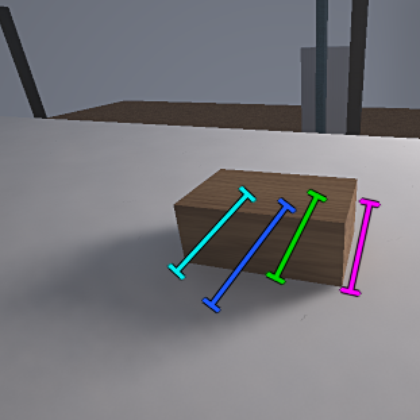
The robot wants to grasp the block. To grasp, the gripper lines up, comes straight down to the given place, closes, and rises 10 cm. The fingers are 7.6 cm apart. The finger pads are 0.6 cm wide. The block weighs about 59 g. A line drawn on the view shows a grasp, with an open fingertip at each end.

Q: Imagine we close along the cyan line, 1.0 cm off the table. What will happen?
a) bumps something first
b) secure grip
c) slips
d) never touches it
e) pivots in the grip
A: b
